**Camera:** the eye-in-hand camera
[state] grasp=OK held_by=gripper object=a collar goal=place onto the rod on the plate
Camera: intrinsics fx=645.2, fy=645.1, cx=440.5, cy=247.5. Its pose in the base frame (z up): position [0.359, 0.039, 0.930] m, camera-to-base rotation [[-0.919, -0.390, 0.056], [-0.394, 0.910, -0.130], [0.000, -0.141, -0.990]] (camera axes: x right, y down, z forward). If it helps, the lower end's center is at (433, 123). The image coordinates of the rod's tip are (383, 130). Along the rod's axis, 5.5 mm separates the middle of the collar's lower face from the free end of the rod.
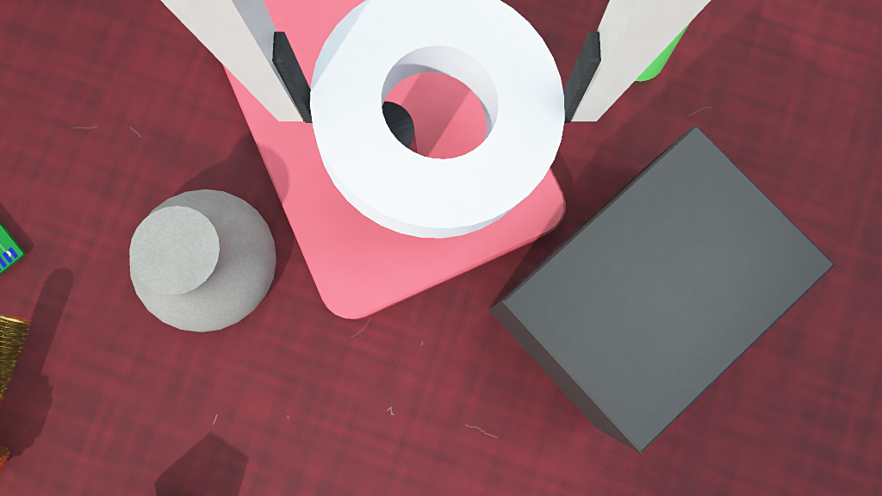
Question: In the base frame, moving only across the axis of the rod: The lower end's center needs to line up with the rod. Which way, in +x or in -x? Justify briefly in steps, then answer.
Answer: Move right ≈ -11.8 mm, along [-0.85, -0.53, 0.00]
Move away from the camera ≈ 2.0 mm, along [0.53, -0.85, 0.00]
x: -11.8 × -0.85 + 2.0 × 0.53 = 11.1 mm
So: +x
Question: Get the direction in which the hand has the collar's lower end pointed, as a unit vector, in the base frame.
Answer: [0.11, 0.04, -0.99]
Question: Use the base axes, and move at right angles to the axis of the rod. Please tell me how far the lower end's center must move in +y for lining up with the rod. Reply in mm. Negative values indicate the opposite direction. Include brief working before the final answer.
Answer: Move right ≈ -11.8 mm, along [-0.85, -0.53, 0.00]
Move away from the camera ≈ 2.0 mm, along [0.53, -0.85, 0.00]
y: -11.8 × -0.53 + 2.0 × -0.85 = 4.6 mm
So: 4.6
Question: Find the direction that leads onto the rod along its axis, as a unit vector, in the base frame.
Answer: [0.00, 0.00, -1.00]
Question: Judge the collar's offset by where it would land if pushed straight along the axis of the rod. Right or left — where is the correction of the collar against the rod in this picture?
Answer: Left
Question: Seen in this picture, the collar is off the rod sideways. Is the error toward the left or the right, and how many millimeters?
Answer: Toward the right, 11.8 mm
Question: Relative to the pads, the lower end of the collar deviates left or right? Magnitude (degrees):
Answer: Left, 7°
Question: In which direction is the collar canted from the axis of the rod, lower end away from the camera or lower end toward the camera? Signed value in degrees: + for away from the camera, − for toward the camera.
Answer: 1
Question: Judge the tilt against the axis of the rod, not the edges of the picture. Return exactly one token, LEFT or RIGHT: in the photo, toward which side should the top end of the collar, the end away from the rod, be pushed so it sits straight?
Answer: LEFT
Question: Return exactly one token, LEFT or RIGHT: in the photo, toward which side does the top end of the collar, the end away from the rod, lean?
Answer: RIGHT
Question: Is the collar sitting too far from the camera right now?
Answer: No
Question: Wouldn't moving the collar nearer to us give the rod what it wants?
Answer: No
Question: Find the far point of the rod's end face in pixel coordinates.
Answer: (379, 101)
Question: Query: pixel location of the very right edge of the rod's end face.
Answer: (414, 125)
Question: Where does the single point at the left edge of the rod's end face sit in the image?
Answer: (353, 134)
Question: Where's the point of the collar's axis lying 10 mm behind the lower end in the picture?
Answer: (438, 108)
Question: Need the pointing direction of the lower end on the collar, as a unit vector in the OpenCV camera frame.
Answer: [-0.12, 0.13, 0.98]
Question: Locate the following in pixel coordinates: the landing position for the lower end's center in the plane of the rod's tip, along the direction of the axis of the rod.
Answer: (433, 131)
